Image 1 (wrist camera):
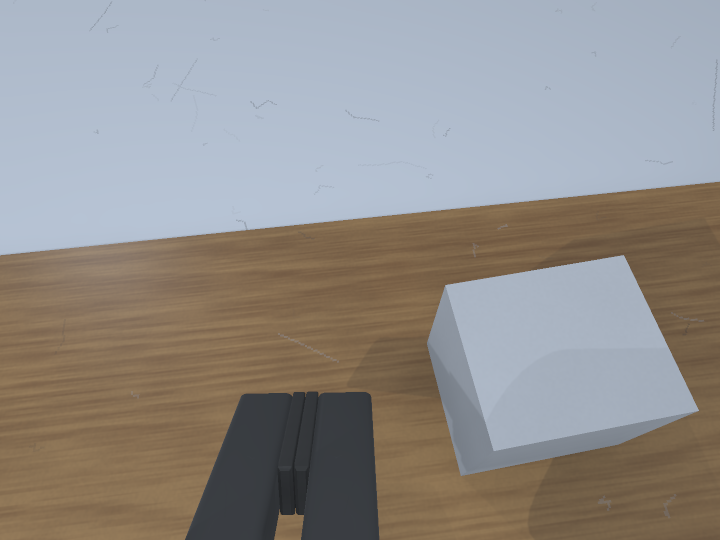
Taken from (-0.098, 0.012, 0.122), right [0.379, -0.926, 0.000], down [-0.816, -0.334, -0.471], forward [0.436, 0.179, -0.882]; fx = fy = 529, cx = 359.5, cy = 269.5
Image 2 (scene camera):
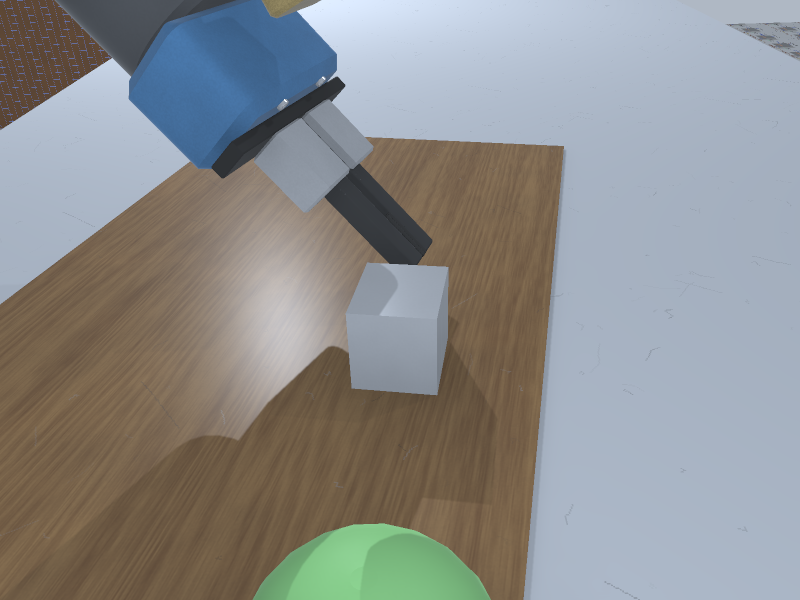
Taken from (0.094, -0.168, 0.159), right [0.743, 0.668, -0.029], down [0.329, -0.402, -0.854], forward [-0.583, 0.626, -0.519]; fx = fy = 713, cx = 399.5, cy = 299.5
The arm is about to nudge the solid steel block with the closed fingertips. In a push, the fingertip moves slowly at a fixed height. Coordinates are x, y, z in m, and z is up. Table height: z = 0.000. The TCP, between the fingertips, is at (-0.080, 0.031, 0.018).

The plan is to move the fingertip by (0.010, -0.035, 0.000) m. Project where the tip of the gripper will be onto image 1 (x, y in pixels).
(495, 431)

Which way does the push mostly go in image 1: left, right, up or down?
right

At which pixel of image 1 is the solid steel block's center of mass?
(538, 371)

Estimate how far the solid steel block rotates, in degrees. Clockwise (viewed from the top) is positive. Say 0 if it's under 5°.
-29

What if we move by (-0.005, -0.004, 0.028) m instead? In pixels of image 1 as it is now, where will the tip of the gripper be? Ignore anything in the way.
(300, 408)

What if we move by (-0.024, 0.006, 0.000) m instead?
(219, 523)

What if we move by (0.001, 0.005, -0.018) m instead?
(295, 416)

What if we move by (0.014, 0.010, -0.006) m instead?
(294, 340)

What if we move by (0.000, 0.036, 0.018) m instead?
(111, 308)
